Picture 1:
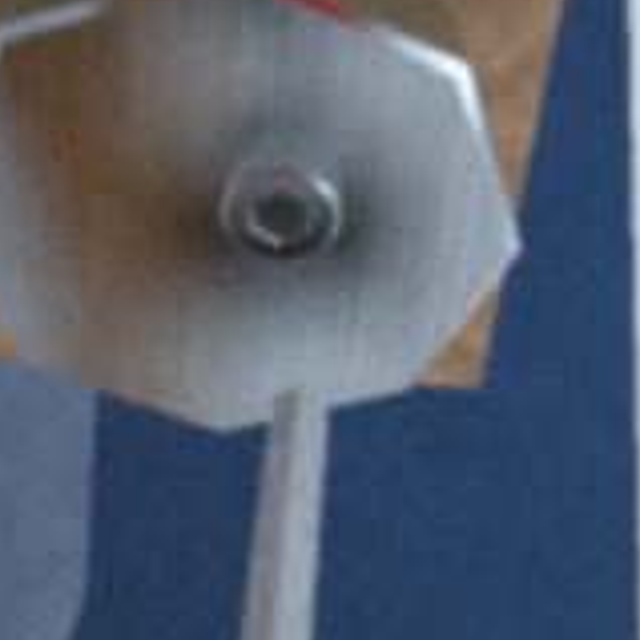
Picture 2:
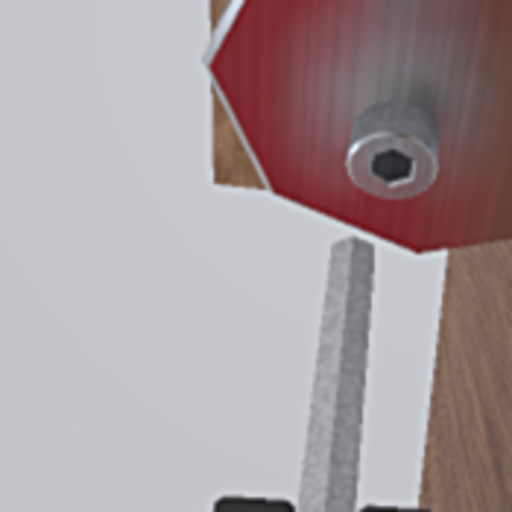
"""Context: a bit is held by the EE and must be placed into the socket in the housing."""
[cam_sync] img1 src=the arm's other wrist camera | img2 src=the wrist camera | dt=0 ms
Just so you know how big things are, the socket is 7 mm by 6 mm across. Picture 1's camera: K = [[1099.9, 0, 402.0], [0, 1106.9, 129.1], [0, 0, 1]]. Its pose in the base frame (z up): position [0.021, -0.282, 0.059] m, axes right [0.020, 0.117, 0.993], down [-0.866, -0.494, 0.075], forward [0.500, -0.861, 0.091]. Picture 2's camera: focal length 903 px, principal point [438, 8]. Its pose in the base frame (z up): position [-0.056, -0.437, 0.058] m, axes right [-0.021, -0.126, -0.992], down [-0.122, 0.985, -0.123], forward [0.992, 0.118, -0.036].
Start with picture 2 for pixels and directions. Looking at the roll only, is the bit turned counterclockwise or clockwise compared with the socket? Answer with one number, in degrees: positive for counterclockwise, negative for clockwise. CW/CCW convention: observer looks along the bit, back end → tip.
+4

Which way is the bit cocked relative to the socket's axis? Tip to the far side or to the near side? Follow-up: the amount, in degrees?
0 deg

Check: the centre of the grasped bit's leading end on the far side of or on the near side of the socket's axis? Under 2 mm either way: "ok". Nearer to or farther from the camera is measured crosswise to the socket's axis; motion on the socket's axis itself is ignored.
Near side

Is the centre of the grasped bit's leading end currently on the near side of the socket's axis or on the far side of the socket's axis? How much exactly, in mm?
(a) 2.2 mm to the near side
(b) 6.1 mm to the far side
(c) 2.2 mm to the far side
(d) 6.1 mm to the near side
d
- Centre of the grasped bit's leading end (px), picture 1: [300, 403]
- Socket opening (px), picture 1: [280, 218]
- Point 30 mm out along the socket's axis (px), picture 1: [261, 424]
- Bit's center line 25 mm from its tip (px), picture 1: [276, 636]
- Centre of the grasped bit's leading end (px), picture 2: [353, 250]
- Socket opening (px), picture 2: [391, 168]
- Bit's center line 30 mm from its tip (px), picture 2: [328, 489]
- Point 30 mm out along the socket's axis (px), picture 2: [371, 340]
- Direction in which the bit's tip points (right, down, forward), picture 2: [0.00, -0.55, 0.83]
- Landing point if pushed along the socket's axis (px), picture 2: [371, 134]
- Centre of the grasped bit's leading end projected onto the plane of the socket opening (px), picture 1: [308, 261]
